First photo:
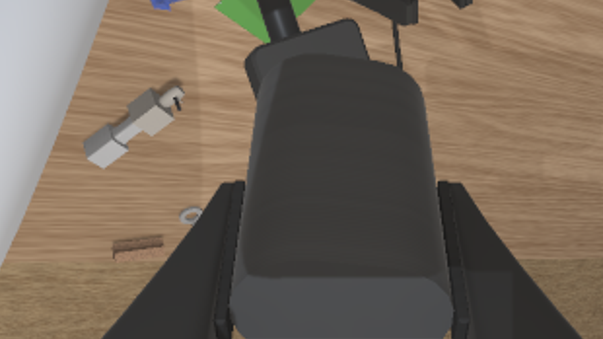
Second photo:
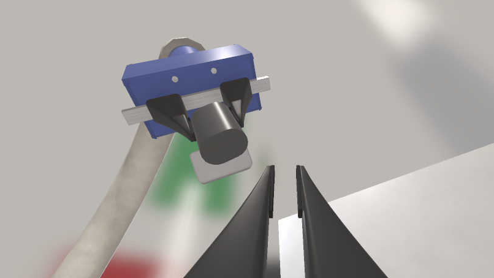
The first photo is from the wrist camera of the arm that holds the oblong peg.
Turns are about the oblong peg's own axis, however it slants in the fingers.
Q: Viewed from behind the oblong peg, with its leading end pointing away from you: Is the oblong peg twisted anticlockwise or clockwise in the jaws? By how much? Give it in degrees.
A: 9° clockwise

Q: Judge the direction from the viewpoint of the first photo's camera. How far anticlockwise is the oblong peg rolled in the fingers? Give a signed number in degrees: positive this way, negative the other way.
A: -9

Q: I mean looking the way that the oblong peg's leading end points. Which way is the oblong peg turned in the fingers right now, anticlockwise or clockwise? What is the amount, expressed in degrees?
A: 9° clockwise

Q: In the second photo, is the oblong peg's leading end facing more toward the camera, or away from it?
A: toward
